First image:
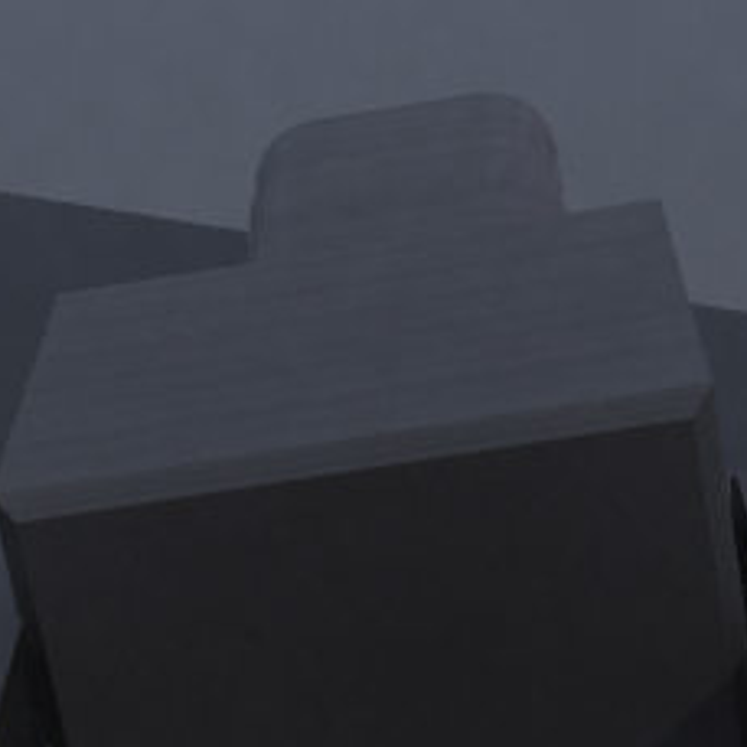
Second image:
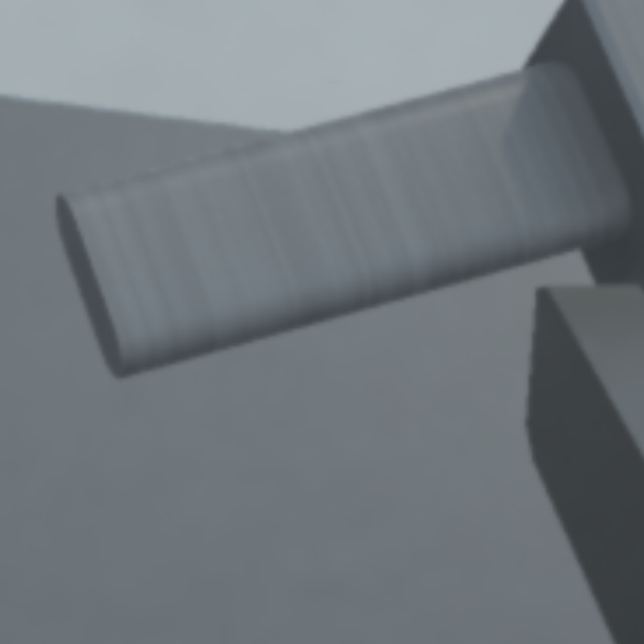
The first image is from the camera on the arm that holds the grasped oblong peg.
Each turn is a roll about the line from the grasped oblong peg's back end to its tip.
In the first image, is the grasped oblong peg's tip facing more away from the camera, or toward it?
away
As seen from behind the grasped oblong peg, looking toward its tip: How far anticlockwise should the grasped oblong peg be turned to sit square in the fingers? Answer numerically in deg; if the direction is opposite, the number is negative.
-10
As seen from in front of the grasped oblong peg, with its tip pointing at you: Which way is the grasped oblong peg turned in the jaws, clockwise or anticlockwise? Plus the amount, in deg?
clockwise, 10°
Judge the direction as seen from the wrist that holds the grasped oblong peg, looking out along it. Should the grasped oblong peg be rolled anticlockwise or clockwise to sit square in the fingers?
clockwise
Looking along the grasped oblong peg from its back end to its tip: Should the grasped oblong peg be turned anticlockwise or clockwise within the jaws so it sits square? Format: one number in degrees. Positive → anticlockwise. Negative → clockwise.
-10
